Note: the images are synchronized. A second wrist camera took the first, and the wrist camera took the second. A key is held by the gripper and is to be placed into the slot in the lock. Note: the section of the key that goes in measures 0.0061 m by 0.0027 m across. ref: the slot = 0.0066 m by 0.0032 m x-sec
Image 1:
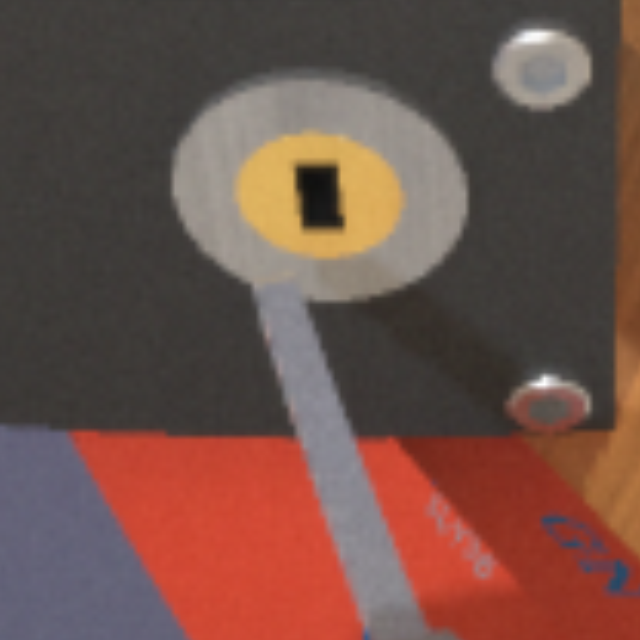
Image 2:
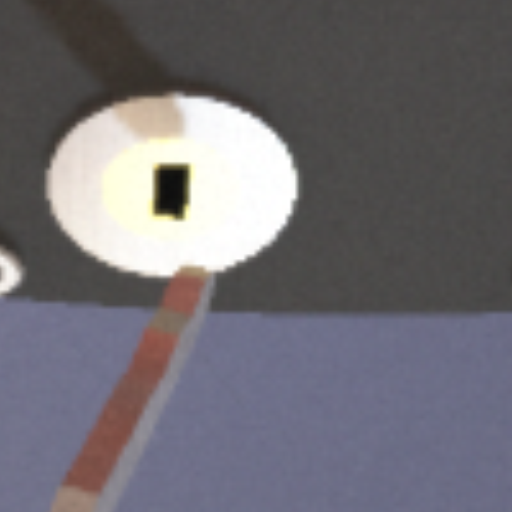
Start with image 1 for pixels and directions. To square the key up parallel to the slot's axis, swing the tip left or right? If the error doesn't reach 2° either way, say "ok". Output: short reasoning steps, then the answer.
Tip at [272, 284]
20 mm back along its center line: [348, 505]
If it were straight, that would be at [247, 511]
The difference has a component of 99.9 px right
At about 17.33 px/mm, that's 99.9 / 17.33 = 5.8 mm
Its rear end leans asin(5.8 / 20) = 17° that way, so its tip points left
=> right

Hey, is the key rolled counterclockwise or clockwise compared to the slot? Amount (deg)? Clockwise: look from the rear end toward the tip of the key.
counterclockwise, 1°
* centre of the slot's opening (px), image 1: [319, 197]
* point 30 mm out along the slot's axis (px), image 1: [292, 518]
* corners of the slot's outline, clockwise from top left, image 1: [292, 162], [337, 162], [344, 230], [301, 230]
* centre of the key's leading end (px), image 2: [199, 274]
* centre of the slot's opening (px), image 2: [171, 191]
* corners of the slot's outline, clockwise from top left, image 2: [155, 162], [192, 164], [186, 219], [150, 217]
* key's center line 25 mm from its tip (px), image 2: [86, 500]
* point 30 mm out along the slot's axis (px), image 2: [157, 463]
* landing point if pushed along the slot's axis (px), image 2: [200, 196]
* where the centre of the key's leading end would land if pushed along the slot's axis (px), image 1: [283, 193]

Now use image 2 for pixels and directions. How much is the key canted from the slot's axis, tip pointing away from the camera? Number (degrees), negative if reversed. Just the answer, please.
+2
